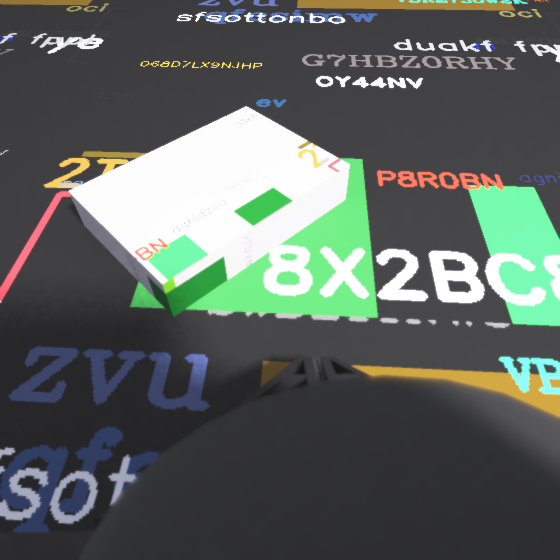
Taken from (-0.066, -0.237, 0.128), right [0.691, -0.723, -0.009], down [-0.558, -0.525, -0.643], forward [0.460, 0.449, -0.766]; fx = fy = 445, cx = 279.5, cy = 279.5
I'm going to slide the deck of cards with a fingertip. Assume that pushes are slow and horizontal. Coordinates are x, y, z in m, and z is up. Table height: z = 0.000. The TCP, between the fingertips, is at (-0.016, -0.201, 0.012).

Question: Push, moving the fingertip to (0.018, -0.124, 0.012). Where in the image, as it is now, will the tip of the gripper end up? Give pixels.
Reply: (223, 200)

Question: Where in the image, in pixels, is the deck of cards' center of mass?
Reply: (215, 195)

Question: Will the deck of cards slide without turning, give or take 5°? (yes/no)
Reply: yes

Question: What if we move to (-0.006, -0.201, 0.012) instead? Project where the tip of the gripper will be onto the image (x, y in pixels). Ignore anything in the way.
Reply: (336, 356)

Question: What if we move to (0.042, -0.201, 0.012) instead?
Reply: (424, 267)

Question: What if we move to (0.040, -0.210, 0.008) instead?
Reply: (441, 290)

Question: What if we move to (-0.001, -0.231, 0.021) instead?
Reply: (443, 394)

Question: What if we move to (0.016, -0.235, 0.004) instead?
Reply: (470, 389)
